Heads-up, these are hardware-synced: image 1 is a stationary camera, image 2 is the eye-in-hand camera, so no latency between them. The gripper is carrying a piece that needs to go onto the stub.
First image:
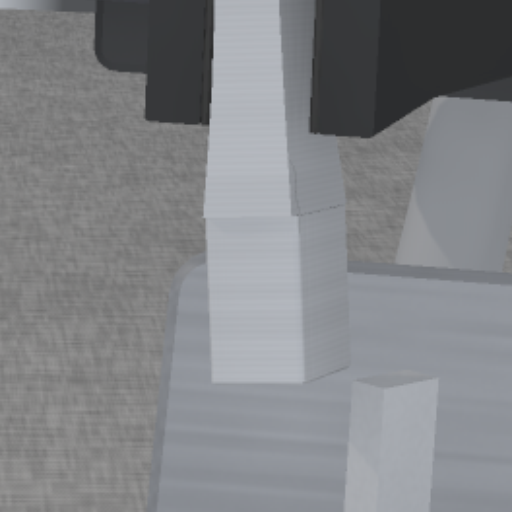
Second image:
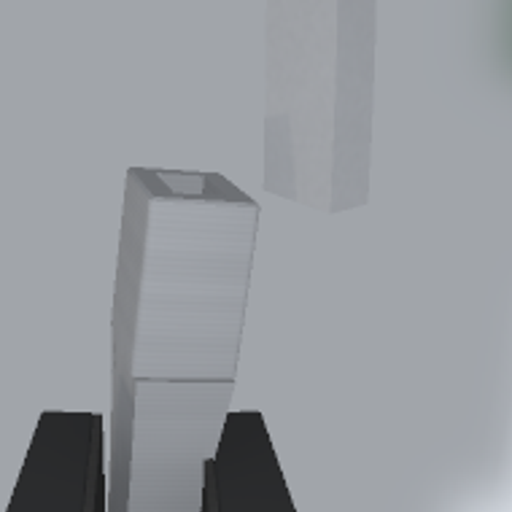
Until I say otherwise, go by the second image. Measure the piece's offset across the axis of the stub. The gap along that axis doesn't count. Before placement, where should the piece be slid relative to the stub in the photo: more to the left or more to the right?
It should be slid more to the right.
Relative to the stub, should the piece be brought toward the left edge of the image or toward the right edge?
It should be brought toward the right edge.
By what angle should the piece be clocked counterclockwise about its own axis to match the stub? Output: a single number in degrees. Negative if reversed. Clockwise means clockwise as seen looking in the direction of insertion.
-24
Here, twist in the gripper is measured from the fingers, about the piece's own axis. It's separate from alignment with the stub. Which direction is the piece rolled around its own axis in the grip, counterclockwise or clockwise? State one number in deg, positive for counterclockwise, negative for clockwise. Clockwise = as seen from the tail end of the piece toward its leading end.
-11
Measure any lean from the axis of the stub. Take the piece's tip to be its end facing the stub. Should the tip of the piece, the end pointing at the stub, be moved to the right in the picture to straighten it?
No
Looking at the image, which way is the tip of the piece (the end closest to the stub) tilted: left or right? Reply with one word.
right
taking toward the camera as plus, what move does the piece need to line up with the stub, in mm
+6.6 mm
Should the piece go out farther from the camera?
No
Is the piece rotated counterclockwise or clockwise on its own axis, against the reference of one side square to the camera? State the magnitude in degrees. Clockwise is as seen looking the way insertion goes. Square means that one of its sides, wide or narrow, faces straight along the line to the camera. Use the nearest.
14° clockwise
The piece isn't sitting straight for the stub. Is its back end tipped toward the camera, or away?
Toward
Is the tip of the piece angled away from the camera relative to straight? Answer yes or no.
yes
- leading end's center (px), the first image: (282, 376)
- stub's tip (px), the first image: (396, 378)
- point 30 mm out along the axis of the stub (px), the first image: (418, 57)
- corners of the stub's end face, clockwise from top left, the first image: (352, 380), (407, 369), (438, 377), (384, 388)
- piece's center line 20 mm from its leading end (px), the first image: (273, 154)
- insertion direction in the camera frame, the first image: [-0.08, 0.99, 0.13]
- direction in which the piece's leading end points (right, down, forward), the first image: [0.03, 1.00, 0.04]
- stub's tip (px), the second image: (314, 196)
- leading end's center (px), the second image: (189, 183)
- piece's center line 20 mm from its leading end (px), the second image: (163, 400)
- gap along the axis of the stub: 1.1 mm
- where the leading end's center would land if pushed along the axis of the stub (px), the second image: (189, 170)
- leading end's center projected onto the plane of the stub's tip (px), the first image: (281, 388)
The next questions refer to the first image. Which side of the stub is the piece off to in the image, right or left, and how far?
Left, 10.3 mm
